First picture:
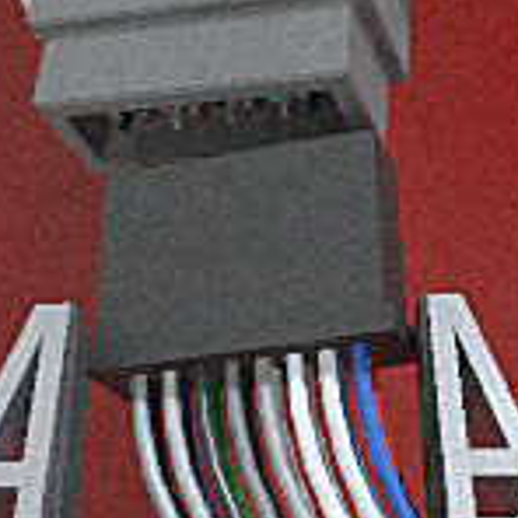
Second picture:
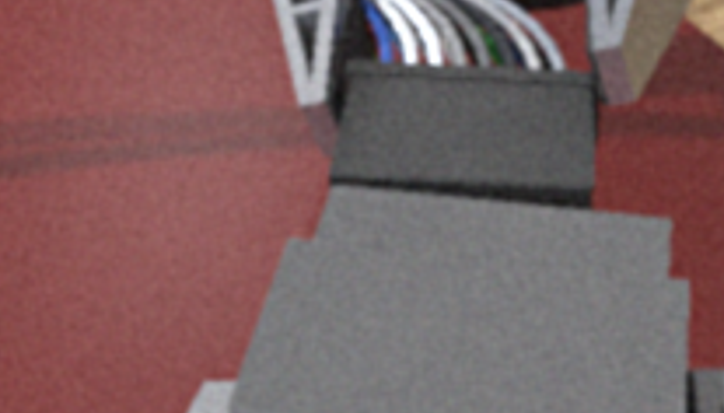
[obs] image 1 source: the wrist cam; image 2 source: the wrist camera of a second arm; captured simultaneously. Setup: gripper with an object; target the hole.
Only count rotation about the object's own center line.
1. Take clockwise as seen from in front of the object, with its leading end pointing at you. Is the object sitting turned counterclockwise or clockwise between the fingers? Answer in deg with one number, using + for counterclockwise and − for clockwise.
-17
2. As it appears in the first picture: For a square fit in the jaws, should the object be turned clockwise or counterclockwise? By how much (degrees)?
clockwise, 17 degrees
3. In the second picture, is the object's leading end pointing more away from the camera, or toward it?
toward
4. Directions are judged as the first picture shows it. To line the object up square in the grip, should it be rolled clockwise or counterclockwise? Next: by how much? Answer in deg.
clockwise, 17 degrees
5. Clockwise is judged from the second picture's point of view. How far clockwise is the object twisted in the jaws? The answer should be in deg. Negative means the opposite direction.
17
